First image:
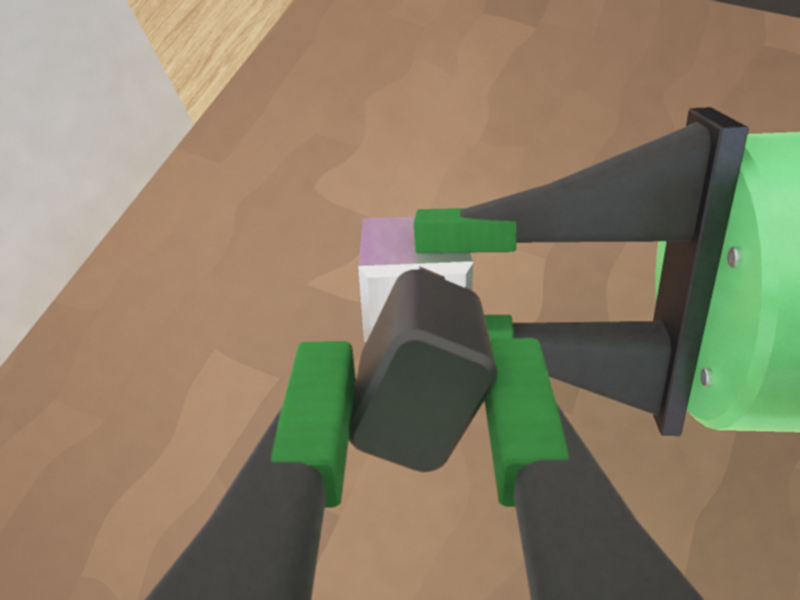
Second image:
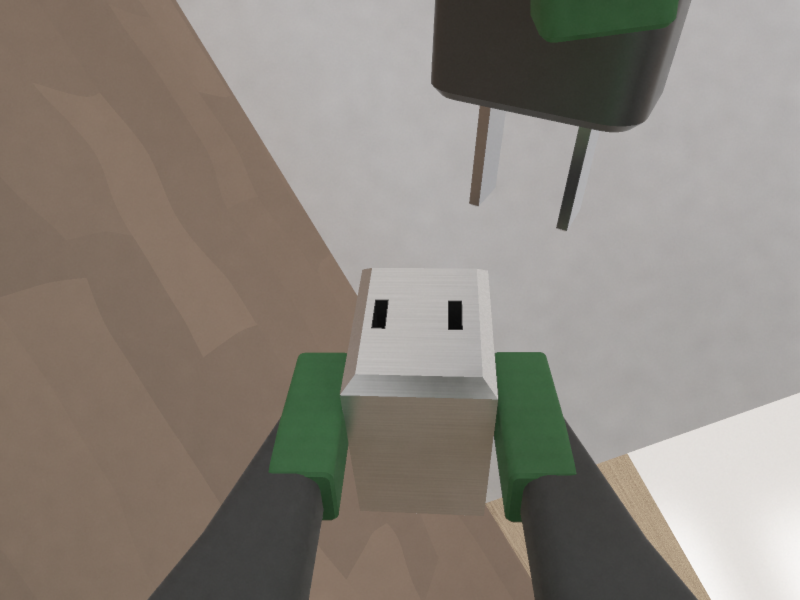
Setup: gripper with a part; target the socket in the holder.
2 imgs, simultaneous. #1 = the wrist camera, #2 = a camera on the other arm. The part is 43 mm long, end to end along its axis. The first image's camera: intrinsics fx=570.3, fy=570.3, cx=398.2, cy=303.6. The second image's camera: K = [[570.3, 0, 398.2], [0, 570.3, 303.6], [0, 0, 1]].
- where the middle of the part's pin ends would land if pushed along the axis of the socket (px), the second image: (510, 316)
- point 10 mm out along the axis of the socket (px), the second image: (416, 268)
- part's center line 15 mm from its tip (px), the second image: (542, 104)
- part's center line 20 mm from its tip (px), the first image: (419, 340)
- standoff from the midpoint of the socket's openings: 21 mm
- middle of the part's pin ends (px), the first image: (418, 296)

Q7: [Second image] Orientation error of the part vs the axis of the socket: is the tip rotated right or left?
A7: left

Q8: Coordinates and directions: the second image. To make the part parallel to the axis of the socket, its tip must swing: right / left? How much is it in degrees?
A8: 3.0° right
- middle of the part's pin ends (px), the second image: (523, 209)
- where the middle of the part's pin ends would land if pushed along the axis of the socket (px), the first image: (414, 258)
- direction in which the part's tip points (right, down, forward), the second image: [-0.02, 0.77, 0.64]

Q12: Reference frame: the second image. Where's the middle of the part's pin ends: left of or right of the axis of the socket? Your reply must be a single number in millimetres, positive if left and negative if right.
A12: -15
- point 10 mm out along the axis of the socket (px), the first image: (417, 329)
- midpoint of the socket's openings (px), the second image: (417, 314)
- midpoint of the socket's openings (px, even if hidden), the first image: (415, 309)

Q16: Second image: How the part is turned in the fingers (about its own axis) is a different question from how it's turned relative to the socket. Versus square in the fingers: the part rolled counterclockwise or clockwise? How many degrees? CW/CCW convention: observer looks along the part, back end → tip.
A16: 25.4° clockwise

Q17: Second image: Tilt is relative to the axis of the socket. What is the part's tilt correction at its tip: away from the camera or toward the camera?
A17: The tip needs 2.9° away from the camera.

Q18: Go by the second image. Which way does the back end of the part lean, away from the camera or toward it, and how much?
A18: Away from the camera, 2.9 degrees.

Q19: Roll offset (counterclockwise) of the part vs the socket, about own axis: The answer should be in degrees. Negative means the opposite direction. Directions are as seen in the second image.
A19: -25.4

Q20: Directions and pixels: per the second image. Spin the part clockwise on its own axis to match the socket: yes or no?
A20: no
